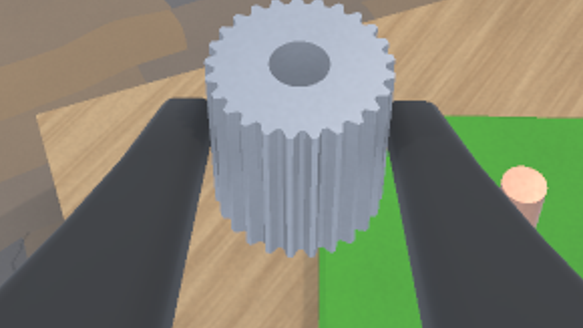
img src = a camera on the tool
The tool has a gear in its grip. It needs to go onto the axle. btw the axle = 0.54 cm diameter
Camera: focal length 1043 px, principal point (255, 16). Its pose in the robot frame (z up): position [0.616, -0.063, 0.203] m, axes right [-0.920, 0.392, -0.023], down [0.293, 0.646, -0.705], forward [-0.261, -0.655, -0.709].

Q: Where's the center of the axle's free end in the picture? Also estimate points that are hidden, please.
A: (524, 184)
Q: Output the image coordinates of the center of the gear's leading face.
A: (298, 184)
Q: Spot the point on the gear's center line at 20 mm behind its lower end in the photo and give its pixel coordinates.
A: (299, 72)
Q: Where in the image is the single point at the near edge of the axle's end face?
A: (523, 202)
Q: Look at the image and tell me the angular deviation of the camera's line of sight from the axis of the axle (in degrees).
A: 38 degrees
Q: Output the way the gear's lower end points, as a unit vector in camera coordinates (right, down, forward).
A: [0.02, 0.71, 0.71]
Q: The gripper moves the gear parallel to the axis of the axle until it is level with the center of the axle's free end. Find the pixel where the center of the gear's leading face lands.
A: (298, 196)
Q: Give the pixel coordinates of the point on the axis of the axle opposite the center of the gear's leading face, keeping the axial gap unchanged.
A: (527, 172)
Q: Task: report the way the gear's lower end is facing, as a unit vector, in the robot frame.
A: [0.00, 0.00, -1.00]
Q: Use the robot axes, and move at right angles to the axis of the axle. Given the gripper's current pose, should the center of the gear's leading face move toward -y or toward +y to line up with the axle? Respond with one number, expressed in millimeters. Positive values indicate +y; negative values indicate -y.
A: 9
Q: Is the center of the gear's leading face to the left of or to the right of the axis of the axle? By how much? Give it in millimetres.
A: left, 26 mm
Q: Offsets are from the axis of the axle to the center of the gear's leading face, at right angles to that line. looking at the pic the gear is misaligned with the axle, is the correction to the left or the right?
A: to the right
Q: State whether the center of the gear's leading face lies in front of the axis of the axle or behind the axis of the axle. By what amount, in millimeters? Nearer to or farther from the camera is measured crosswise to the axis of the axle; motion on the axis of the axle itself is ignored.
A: in front, 7 mm
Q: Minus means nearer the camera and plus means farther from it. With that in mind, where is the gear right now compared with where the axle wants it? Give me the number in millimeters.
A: -7 mm
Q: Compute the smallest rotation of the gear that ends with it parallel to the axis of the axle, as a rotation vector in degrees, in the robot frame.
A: [0, 0, 0]
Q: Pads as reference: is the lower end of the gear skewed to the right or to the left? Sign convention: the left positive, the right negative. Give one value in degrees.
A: 0
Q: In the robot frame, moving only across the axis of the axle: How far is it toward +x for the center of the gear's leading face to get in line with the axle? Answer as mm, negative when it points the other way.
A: -26
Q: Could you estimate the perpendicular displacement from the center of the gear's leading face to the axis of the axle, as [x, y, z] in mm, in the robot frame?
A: [-25.8, 9.5, 0.0]
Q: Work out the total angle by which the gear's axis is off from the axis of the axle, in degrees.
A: 0 degrees
